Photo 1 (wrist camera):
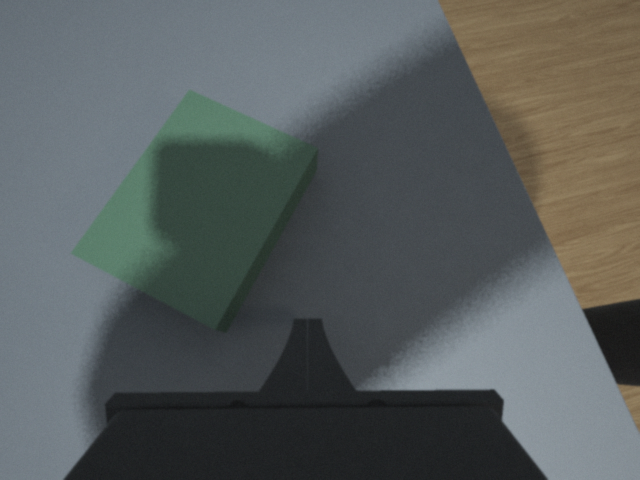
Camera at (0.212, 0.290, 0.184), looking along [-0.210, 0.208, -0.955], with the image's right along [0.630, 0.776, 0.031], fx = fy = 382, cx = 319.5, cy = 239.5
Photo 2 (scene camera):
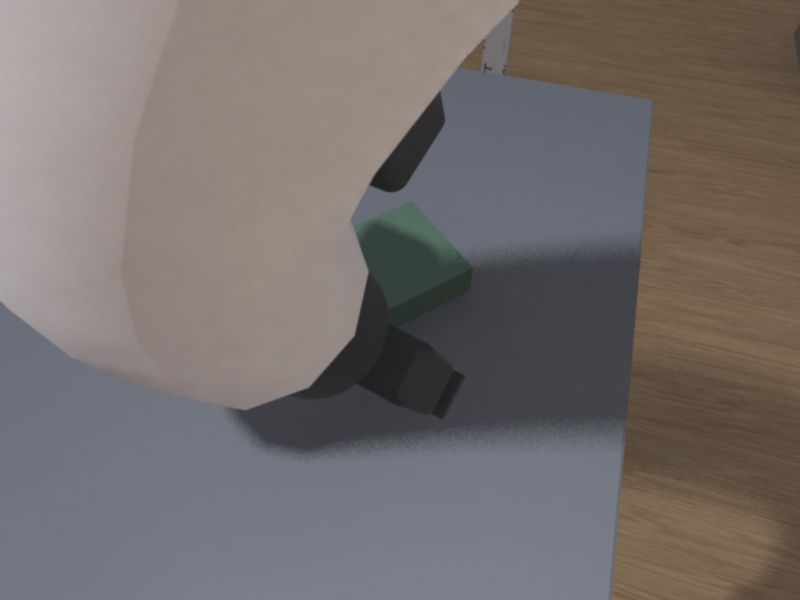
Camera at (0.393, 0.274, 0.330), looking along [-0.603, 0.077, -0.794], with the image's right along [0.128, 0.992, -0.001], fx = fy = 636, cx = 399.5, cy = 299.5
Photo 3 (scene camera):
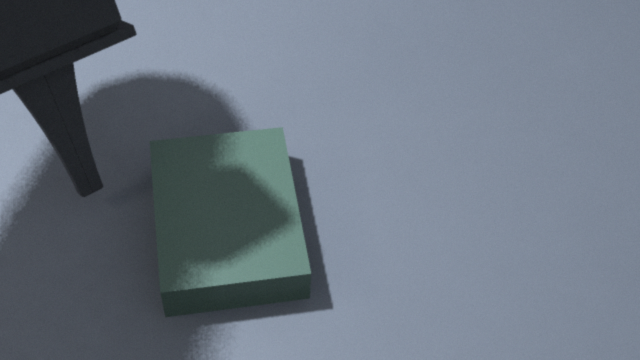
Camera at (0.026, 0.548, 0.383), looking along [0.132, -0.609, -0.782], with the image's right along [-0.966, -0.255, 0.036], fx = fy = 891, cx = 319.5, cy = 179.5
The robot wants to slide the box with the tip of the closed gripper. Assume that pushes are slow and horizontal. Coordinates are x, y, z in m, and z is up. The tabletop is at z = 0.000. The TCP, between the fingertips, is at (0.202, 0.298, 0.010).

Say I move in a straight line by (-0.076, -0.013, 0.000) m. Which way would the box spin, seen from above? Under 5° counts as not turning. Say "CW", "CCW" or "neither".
CW
